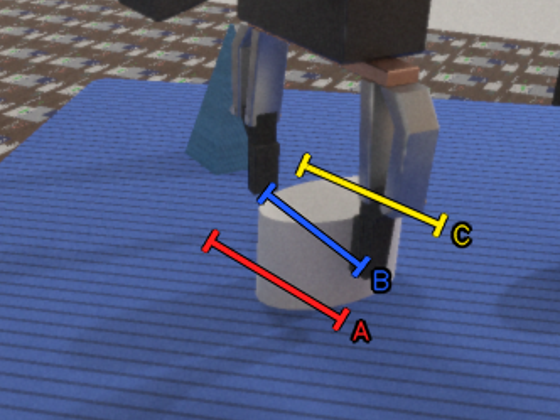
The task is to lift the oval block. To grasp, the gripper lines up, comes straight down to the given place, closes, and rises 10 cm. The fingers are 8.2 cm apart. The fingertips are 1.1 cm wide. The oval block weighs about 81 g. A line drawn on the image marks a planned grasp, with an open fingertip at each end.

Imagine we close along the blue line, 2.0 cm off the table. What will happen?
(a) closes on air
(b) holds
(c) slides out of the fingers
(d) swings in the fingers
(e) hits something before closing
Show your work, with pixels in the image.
Open fingertips: (266, 193) and (361, 266)
Way in: clear.
The fingers overlap it by 2.2 cm from their tips.
Width at the pads: 3.8 cm
Once gripped, the pads press on it head-on.
Weight: about 81 g
Center of mass: (330, 241), 0.1 cm horizontally from the middle of where it's gripped
The pads can hold that.
Answer: b
